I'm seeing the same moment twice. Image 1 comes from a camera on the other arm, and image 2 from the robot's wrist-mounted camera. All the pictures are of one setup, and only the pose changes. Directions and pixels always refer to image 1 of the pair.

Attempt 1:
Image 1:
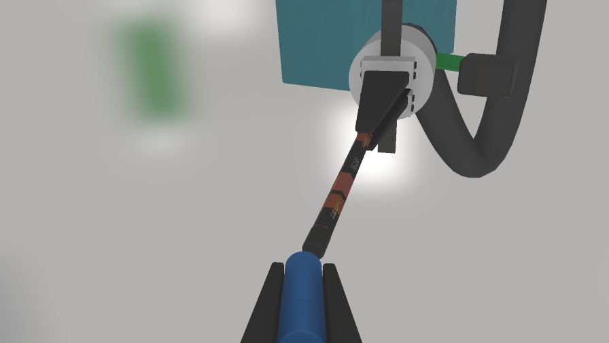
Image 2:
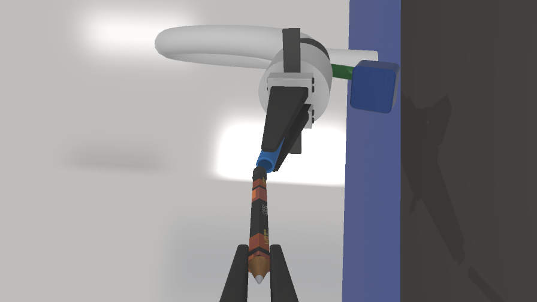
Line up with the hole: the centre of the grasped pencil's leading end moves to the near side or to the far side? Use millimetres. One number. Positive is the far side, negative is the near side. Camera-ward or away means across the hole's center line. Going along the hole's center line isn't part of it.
-1
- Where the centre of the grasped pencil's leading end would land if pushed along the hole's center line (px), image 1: (312, 269)
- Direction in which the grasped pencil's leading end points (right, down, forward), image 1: [-0.29, 0.45, -0.85]

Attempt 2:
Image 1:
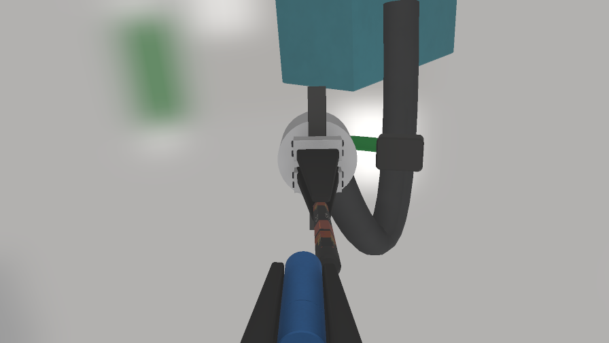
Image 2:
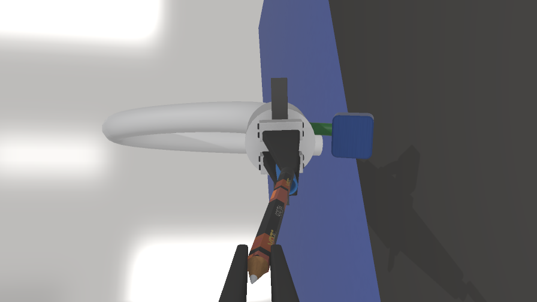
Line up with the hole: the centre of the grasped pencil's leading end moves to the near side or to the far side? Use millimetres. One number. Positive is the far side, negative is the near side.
-1
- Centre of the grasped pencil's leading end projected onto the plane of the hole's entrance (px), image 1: (328, 268)
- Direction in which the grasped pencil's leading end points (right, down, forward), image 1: [-0.01, 0.11, -0.99]
